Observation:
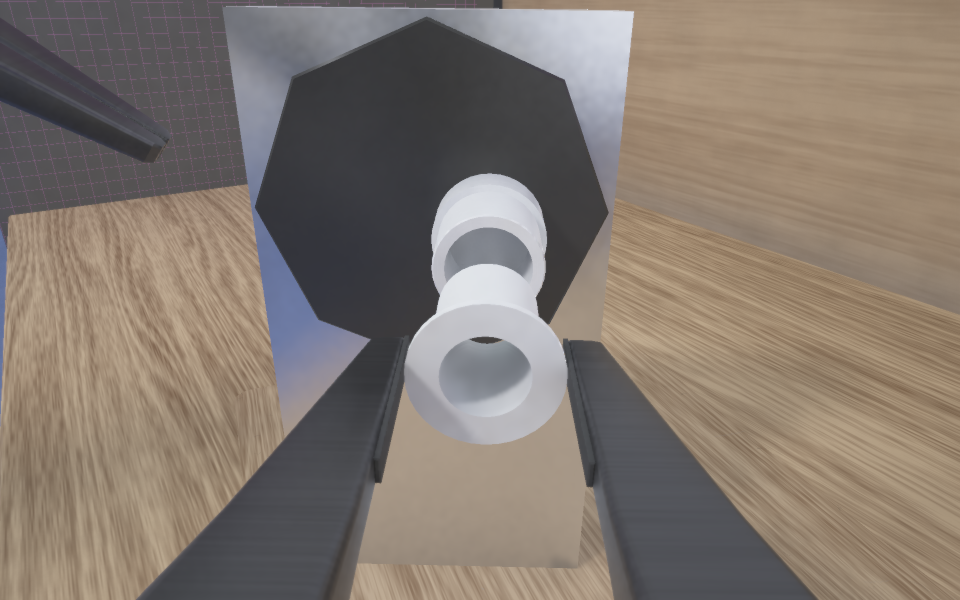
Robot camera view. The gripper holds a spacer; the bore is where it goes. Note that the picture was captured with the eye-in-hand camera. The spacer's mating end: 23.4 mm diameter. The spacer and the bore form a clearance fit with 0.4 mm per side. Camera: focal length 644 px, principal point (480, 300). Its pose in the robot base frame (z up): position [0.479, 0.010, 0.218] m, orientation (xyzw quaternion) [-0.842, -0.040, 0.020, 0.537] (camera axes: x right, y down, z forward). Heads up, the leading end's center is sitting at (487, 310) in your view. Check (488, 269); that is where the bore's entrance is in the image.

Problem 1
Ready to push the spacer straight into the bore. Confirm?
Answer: Yes. It's lined up and straight, so slide it straight in.
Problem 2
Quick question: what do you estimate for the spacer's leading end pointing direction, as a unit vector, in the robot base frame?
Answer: [-0.07, 1.00, 0.00]
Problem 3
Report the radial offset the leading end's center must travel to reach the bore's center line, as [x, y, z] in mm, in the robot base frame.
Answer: [0.0, 0.0, 0.0]
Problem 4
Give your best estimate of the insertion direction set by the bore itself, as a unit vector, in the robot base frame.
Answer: [-0.07, 1.00, 0.00]
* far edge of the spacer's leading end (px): (486, 353)
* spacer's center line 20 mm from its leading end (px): (486, 351)
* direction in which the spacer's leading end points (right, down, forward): [0.02, -0.42, 0.91]
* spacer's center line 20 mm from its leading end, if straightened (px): (486, 352)
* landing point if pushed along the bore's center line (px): (488, 269)
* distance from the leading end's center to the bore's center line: 0.1 mm
